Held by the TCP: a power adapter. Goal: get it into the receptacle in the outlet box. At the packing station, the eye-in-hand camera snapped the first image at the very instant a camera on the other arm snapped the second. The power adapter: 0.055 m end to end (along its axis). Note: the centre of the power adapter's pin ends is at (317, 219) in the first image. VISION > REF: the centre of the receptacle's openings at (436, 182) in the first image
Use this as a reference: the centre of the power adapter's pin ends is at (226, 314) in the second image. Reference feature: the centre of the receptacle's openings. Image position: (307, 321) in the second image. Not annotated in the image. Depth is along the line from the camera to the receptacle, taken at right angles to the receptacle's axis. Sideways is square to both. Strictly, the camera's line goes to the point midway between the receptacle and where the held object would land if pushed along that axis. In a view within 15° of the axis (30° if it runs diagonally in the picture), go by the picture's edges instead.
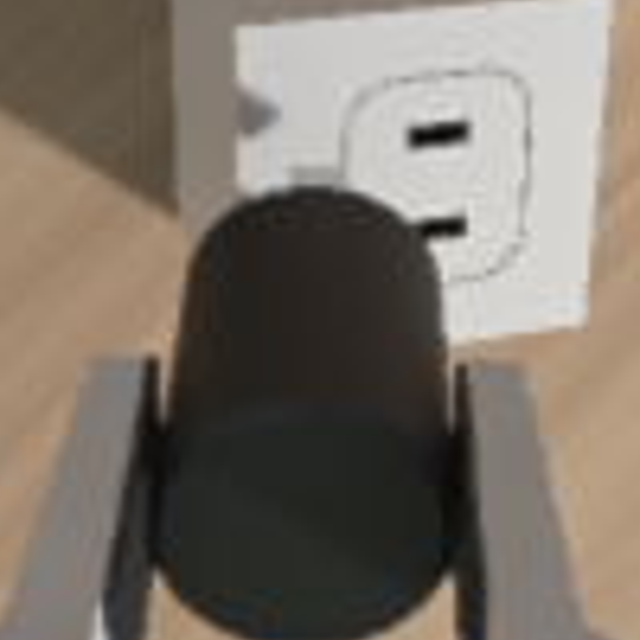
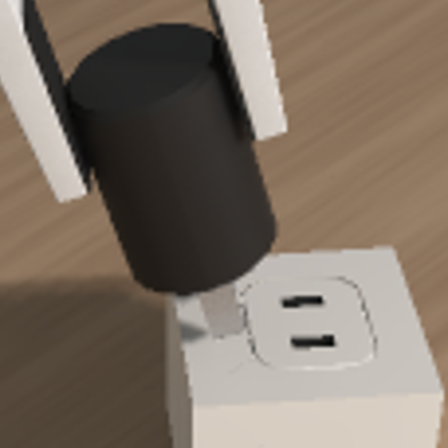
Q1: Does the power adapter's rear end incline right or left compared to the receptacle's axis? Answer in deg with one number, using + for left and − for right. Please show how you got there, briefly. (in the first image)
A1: Tip at (317, 219)
50 mm back along its center line: (304, 499)
If it were straight, that would be at (460, 485)
The difference has a component of 139.0 px left
At about 11.12 px/mm, that's 139.0 / 11.12 = 12.5 mm
Its rear end leans asin(12.5 / 50) = 14° that way, so its tip points right
Answer: +14

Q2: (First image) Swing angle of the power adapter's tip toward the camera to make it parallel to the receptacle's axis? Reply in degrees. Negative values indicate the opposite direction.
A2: +8

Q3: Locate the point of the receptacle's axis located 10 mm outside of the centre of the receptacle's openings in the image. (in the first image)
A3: (464, 223)

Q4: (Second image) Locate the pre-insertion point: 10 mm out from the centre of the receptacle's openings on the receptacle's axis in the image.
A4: (310, 278)

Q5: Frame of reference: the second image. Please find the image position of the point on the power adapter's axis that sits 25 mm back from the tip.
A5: (189, 209)

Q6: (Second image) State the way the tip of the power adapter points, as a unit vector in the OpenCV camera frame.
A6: [0.34, 0.70, 0.62]

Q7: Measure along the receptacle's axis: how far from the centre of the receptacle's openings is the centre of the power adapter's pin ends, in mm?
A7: 3.6 mm

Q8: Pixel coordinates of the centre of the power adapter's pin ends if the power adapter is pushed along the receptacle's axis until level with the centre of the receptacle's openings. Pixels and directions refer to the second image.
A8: (225, 329)

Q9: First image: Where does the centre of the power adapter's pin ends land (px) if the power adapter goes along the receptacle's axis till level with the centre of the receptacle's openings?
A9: (309, 205)

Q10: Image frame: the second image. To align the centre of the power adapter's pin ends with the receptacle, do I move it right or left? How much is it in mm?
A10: 15.1 mm right

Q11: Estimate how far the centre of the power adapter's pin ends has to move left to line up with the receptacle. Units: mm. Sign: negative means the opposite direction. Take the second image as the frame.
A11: -15.1

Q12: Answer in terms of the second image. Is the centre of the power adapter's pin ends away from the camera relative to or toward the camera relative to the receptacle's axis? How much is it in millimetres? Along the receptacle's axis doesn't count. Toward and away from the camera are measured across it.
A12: 3.5 mm toward

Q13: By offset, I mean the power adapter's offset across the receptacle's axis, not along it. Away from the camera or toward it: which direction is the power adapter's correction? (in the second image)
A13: Away from the camera.
